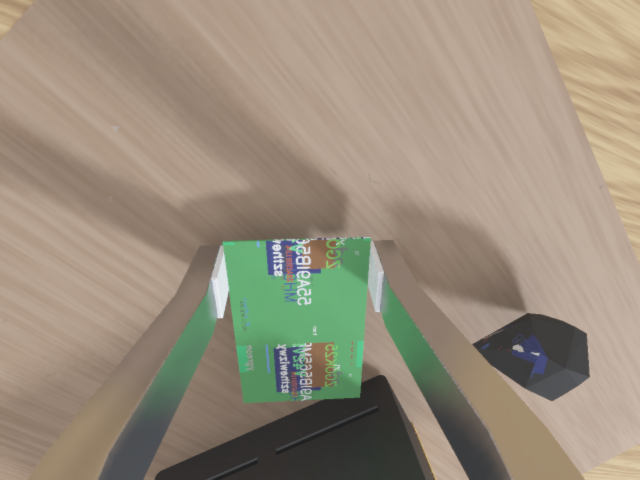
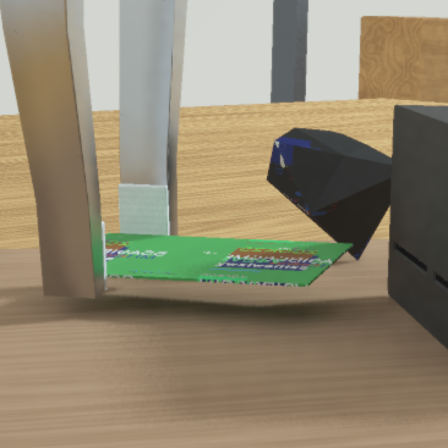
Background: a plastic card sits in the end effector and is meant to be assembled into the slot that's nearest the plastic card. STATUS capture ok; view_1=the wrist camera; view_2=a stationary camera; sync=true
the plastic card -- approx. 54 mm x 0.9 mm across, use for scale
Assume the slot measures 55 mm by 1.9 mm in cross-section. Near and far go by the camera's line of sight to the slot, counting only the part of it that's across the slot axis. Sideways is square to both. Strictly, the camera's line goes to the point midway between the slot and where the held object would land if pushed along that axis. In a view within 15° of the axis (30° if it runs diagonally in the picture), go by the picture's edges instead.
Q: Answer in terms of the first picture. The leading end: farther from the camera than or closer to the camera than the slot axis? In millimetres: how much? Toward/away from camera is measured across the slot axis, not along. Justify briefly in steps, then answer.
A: The first picture: leading end at [302, 399], slot at [326, 430]
The second picture: leading end at [331, 264], slot at [409, 257]
Let g be the gap along the axis, d the offset away from the first picture's camera, and s the offset to the right in the first picture
s ≈ -0.3 mm
In the first picture it looks 17.2 mm out along the axis: 0.6 g + 0.8 d = 17.2
In the second picture it looks 24.5 mm out along the axis: 0.98 g - 0.05 d + 0.19 s = 24.5
Solving: g = 25.2 mm, d = 2.6 mm
Final answer: 2.6 mm farther

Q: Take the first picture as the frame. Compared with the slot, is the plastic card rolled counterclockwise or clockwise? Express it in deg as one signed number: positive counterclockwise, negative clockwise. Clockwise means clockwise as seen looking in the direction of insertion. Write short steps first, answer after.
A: Across its leading end, its midline runs from [246, 402] to [356, 397]
Matched to the slot, that would run from [246, 407] to [355, 392]
So it's rolled about 6° clockwise
Final answer: -6
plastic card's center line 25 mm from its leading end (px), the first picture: [301, 360]
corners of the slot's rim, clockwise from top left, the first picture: [277, 449], [375, 407], [376, 410], [277, 453]
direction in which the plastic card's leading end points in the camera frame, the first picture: [0.00, 0.87, 0.49]
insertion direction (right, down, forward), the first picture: [0.40, 0.75, 0.53]
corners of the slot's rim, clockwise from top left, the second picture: [394, 243], [426, 267], [425, 273], [394, 249]
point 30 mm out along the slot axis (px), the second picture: [316, 257]
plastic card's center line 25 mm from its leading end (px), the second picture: [256, 260]
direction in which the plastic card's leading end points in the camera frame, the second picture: [0.98, 0.04, -0.22]
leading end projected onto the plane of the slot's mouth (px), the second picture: [409, 265]
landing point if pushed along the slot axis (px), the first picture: [323, 427]
